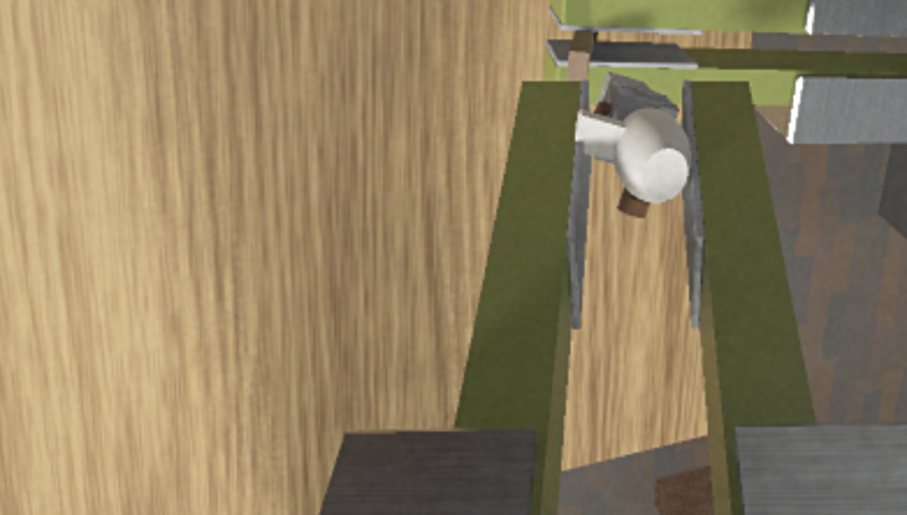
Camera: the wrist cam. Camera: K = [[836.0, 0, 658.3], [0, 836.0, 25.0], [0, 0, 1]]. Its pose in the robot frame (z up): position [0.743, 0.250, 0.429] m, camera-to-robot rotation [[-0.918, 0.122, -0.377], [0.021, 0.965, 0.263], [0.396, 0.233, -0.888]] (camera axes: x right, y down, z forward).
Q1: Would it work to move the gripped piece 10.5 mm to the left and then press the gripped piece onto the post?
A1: Not yet. Swing the gripped piece's rear end 7 degrees to the left and 11 degrees away from the viewer, pivoting on its leading end. Twist it 13 degrees anticlockwise, as seen from its rear end. Then make that move, and push it straight on.

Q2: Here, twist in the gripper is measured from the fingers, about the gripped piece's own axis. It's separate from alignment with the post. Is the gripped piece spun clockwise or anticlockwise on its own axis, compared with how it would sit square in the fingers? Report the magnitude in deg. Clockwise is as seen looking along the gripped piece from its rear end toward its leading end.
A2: 18 degrees clockwise

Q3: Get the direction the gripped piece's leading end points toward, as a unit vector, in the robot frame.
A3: [-0.22, 0.16, -0.96]

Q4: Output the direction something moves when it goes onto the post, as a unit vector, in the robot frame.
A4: [-0.37, 0.00, -0.93]
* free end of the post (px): (577,68)
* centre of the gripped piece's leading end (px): (618,104)
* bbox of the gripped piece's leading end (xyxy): [589, 70, 646, 137]
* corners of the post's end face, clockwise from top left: (569,51), (589,53), (585,86), (566,84)
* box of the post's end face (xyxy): [566, 51, 589, 86]
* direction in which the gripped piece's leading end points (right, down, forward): [-0.18, -0.10, 0.98]
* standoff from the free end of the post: 21.2 mm
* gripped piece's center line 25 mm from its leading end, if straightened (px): (615,150)
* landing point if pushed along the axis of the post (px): (620,74)
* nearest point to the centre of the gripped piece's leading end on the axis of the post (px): (570,98)
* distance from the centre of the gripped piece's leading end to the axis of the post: 10.5 mm
